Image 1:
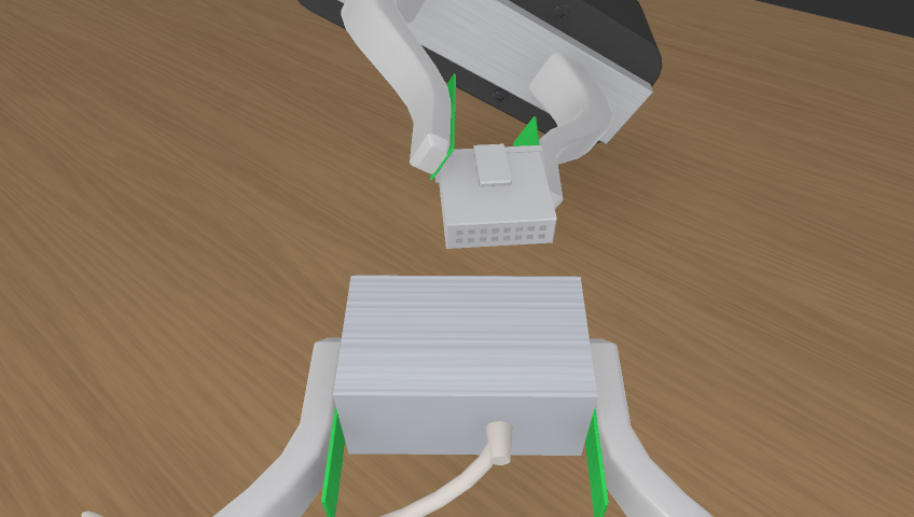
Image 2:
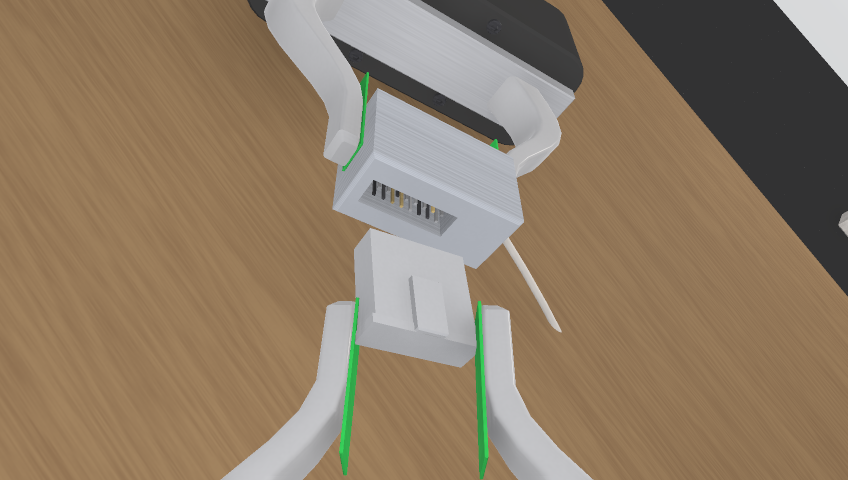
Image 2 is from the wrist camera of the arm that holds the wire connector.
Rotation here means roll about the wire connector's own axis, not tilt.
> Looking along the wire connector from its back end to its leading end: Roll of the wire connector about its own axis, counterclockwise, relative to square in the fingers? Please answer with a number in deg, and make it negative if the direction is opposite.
-29.6
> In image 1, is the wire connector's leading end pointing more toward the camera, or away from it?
toward
